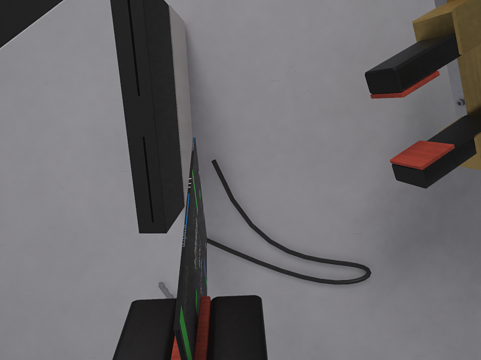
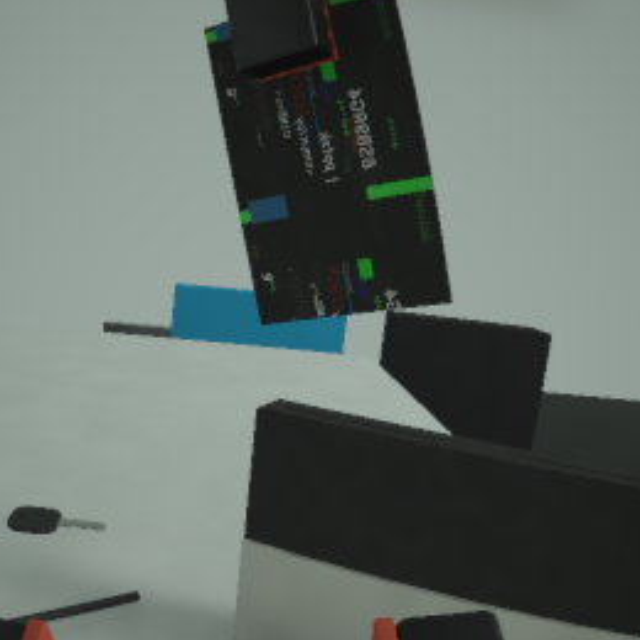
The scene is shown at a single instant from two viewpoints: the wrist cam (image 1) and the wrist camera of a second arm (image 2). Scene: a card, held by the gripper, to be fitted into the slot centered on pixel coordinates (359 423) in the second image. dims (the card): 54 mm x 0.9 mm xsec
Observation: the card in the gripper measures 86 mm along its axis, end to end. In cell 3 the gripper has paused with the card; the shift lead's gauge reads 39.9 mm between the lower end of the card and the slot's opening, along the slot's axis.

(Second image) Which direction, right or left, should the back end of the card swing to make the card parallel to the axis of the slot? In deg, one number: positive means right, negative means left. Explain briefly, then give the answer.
Tip at (352, 314)
50 mm back along its center line: (317, 127)
If it were straight, that would be at (373, 127)
The difference has a component of 54.8 px left
At about 3.84 px/mm, that's 54.8 / 3.84 = 14.3 mm
Its back end leans asin(14.3 / 50) = 17° that way, so its tip points right
Final answer: +17
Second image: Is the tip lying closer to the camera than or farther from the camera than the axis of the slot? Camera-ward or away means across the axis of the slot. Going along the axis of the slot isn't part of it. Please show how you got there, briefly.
The second image: tip at (352, 314), slot at (359, 423)
The first image: tip at (200, 191), slot at (148, 181)
Let g be the gap along the axis, d the offset away from the second image's camera, and s the offset to the right in the second image
s ≈ -6.4 mm
In the second image it looks 28.2 mm out along the axis: 0.97 g + 0.26 d = 28.2
In the first image it looks -15.3 mm out along the axis: 0.43 g + 0.86 d - 0.27 s = -15.3
Solving: g = 39.7 mm, d = -39.7 mm
Final answer: Closer
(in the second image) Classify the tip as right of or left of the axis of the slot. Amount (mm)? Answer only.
Left, 6.4 mm
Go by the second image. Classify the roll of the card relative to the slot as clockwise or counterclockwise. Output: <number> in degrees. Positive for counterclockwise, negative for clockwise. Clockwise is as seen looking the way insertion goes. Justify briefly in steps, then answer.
Across its tip, its midline runs from (266, 324) to (447, 303)
Matched to the slot, that would run from (266, 324) to (446, 303)
So it's rolled about 1° counterclockwise
Final answer: +1
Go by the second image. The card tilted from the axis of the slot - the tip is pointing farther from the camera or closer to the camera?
Farther
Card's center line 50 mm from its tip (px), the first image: (198, 275)
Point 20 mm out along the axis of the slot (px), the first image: (135, 191)
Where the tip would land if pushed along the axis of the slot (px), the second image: (334, 457)
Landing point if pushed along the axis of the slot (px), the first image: (212, 171)
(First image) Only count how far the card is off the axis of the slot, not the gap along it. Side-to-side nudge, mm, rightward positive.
-39.6 mm
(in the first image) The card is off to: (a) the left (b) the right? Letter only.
b
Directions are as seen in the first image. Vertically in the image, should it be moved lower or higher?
Lower
